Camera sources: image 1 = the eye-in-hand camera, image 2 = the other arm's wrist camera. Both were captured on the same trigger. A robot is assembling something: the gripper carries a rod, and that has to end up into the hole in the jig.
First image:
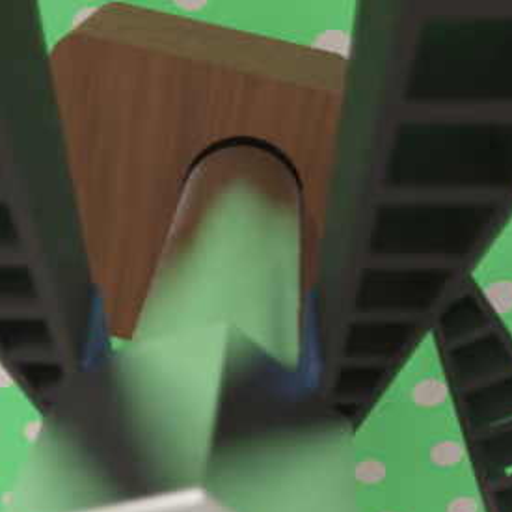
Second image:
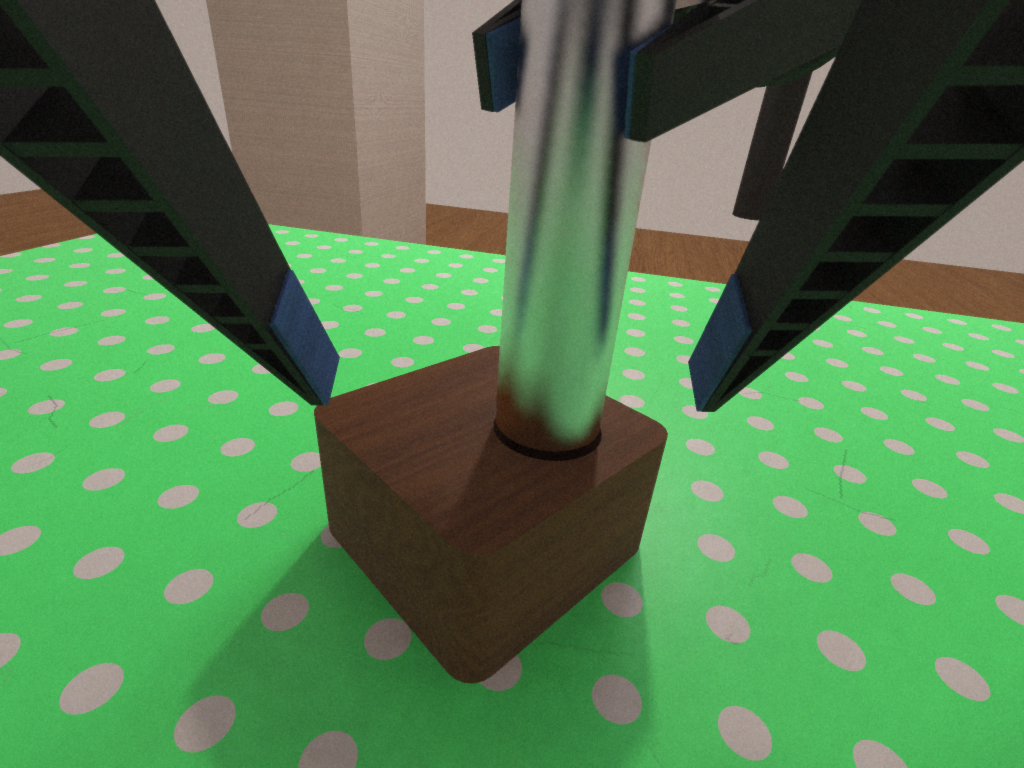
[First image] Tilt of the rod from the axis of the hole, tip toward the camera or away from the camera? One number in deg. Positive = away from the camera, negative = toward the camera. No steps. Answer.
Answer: -0.1
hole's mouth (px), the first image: (241, 199)
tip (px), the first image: (241, 206)
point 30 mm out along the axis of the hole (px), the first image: (231, 257)
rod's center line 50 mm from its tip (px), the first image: (221, 317)
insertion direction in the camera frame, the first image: [0.10, -0.62, 0.78]
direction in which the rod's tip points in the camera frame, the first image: [0.10, -0.62, 0.77]
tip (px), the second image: (547, 420)
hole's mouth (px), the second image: (547, 427)
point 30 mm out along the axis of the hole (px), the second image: (561, 316)
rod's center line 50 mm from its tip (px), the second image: (572, 212)
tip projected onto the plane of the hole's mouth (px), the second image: (546, 428)
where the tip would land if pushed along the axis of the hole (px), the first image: (241, 202)
